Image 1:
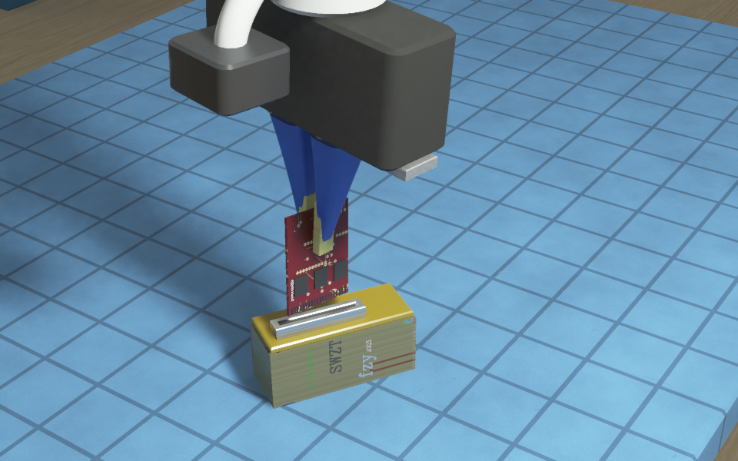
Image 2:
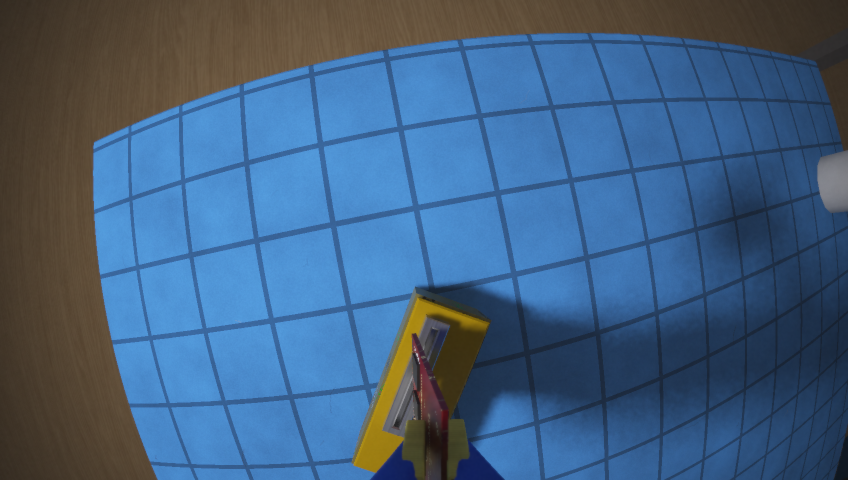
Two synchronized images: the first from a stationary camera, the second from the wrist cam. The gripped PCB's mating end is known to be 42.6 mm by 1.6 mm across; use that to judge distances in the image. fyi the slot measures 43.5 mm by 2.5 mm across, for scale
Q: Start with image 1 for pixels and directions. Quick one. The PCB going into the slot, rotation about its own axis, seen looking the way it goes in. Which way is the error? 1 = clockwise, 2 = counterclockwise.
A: 2
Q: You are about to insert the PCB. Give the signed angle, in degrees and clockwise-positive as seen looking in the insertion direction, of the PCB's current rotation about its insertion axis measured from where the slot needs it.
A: -21.9°
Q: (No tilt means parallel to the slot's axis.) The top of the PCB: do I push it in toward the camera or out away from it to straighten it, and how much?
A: In toward the camera, 9.8 degrees
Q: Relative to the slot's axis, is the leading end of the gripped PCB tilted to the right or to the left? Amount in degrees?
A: left, 1.3°
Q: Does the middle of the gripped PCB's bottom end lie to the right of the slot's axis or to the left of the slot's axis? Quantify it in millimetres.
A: 0 mm
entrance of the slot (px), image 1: [318, 313]
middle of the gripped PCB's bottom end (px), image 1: [318, 303]
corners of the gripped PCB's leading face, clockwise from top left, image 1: [287, 315], [345, 291], [348, 292], [289, 316]
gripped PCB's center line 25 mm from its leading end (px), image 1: [317, 259]
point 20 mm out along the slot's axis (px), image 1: [317, 281]
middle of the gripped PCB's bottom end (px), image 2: [414, 386]
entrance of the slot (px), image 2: [415, 381]
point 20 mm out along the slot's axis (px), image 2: [416, 399]
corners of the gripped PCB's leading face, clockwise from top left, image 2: [411, 333], [416, 333], [418, 432], [413, 433]
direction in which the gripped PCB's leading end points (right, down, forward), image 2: [-0.15, -0.09, 0.98]
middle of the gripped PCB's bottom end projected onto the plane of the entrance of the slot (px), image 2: [414, 381]
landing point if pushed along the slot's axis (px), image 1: [318, 313]
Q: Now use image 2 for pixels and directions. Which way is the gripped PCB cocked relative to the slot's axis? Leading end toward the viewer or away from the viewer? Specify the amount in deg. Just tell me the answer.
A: toward, 7.7°
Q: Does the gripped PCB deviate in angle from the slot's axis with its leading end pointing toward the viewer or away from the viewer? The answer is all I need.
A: toward
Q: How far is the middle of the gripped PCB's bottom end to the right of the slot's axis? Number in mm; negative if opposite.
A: 0
